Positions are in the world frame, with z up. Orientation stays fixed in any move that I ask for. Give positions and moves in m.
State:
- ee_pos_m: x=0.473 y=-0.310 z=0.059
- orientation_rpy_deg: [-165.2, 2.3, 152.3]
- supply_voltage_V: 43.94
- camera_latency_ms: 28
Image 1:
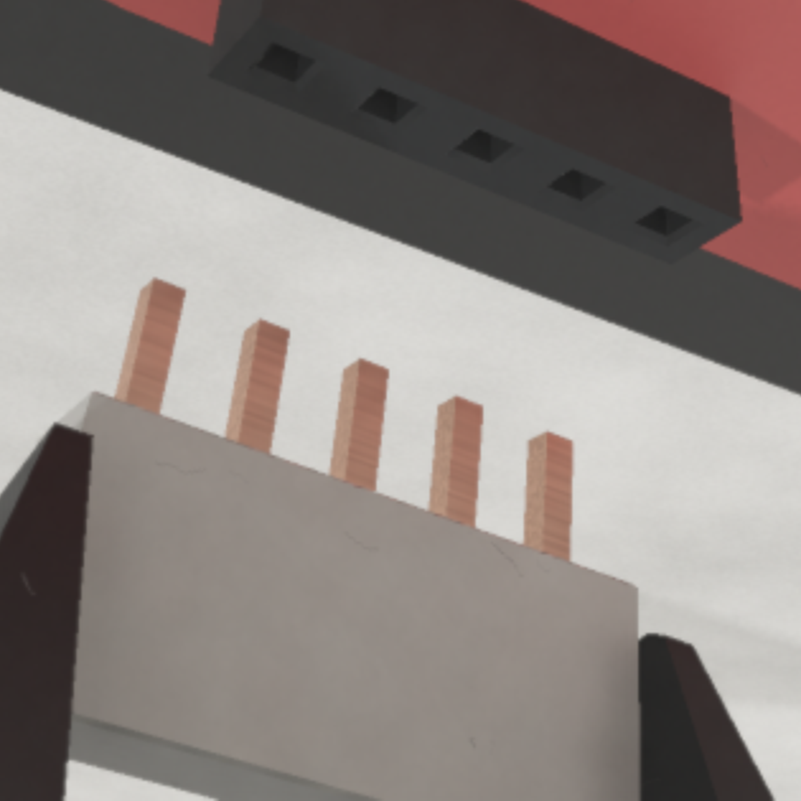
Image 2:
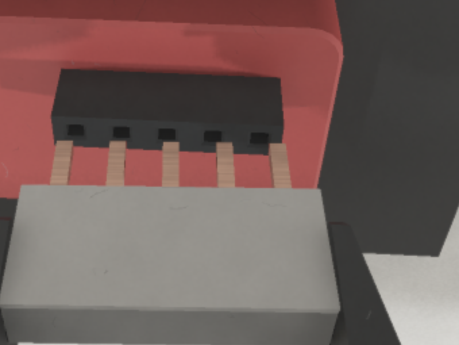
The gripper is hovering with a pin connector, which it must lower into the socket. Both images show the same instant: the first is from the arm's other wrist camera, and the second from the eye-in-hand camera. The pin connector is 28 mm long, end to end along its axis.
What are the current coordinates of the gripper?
x=0.473 y=-0.310 z=0.059
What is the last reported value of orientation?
[-165.2, 2.3, 152.3]
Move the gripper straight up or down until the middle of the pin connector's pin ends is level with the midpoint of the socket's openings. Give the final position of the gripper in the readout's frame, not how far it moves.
x=0.473 y=-0.310 z=0.047
